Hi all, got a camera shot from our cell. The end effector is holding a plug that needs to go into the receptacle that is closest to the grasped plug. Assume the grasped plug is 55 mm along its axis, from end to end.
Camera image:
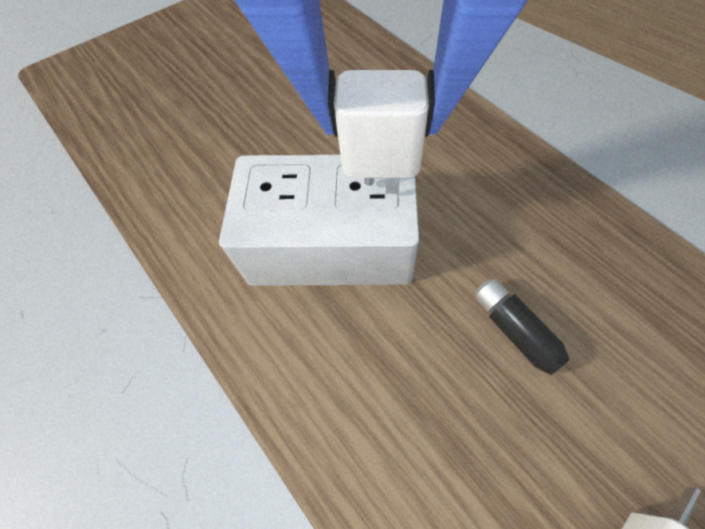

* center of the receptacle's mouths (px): [367, 186]
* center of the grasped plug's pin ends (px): [381, 182]
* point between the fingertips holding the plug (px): [381, 122]
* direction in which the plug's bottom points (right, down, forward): [0.00, 0.48, 0.88]
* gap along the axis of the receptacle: 3 mm
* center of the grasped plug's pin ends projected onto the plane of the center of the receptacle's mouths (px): [381, 187]
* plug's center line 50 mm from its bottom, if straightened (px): [381, 100]

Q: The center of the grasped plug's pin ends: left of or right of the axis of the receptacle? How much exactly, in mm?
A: right, 7 mm

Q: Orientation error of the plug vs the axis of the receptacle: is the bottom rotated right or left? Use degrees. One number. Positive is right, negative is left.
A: 0
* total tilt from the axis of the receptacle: 0°
